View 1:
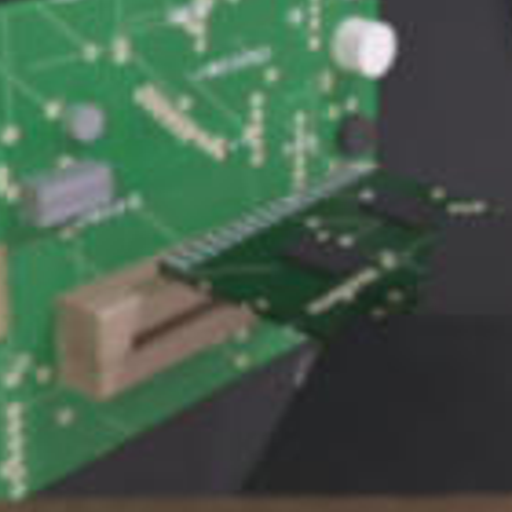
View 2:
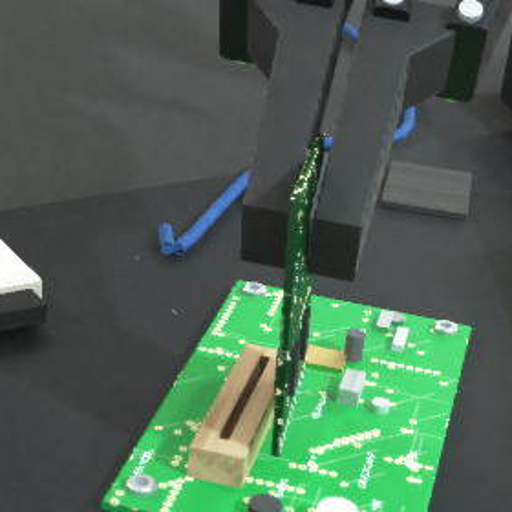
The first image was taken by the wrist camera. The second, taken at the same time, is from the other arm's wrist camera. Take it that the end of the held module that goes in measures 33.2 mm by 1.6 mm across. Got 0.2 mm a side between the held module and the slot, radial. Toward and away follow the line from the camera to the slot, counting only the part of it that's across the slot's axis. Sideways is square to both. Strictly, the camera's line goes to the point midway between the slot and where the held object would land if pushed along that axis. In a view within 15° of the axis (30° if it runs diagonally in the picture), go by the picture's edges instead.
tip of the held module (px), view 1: (262, 211)
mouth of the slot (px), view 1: (242, 290)
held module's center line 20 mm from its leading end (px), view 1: (391, 261)
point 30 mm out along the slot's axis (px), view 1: (441, 363)
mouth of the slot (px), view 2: (245, 395)
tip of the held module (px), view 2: (288, 412)
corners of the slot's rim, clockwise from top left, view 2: (260, 355), (270, 357), (228, 440), (217, 437)
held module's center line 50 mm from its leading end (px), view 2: (308, 167)
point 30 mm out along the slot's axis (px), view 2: (261, 256)
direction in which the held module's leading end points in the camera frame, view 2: [-0.06, 0.89, 0.46]
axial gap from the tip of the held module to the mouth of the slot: 0 mm
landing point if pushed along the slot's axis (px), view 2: (288, 413)
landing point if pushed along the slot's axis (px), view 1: (260, 210)
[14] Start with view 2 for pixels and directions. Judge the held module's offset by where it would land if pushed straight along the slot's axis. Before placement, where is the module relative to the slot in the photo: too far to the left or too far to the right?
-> It's too far to the right.
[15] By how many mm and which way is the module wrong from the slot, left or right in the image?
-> 9 mm right
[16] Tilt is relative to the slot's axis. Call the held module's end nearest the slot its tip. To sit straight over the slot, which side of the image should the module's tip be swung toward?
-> Left
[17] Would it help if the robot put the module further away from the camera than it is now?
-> Yes
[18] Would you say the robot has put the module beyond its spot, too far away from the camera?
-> No
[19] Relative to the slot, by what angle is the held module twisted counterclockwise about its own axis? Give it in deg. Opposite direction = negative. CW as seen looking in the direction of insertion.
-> 4
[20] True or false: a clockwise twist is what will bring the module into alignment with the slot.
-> True
